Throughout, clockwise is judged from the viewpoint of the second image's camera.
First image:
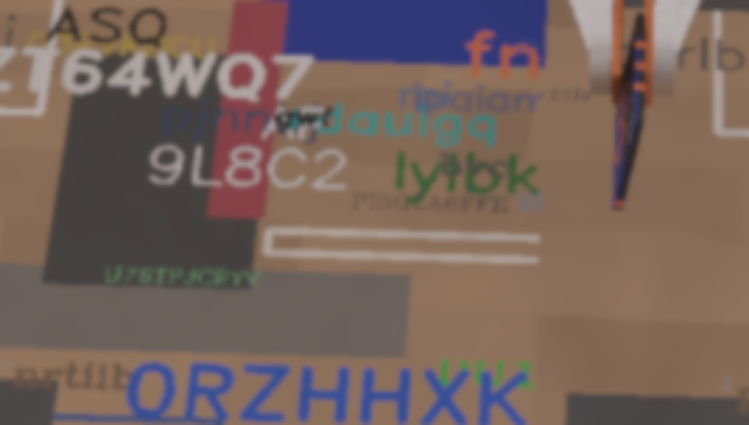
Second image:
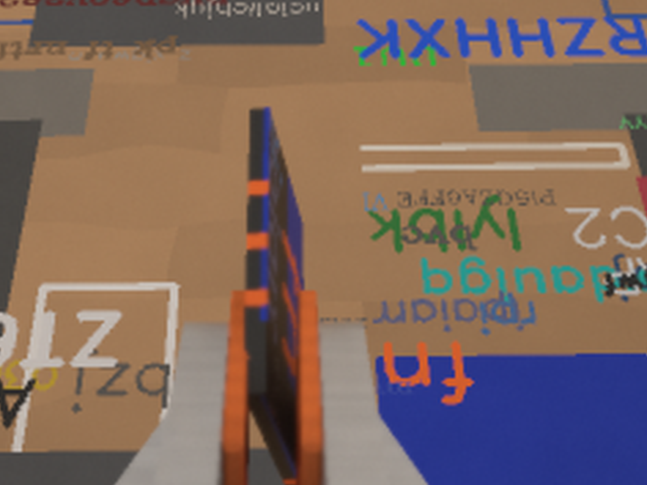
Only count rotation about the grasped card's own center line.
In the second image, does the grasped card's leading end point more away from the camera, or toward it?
away
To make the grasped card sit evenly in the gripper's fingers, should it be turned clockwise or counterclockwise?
clockwise
